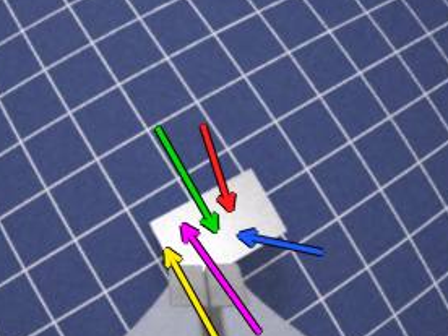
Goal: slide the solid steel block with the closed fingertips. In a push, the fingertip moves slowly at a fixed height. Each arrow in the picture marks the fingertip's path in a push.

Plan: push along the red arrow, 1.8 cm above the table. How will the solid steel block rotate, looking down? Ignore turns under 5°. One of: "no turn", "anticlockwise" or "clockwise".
clockwise
